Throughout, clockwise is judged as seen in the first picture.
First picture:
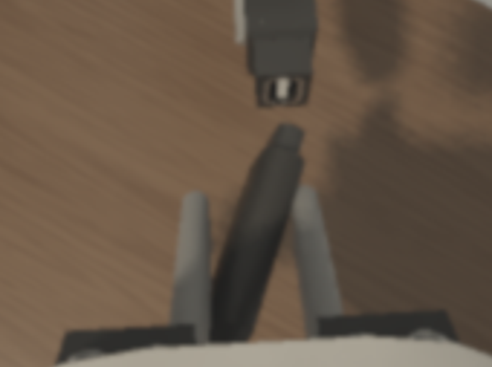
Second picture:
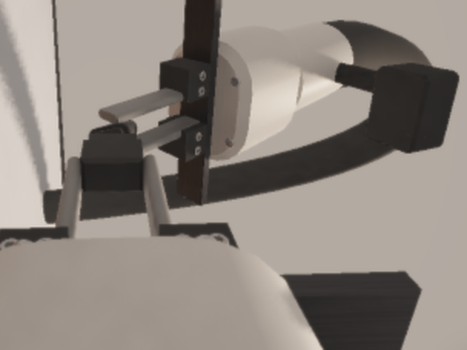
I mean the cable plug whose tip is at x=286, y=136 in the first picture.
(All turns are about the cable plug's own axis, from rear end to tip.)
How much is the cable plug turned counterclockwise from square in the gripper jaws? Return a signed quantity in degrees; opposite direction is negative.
-14

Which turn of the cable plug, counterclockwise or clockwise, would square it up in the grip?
counterclockwise
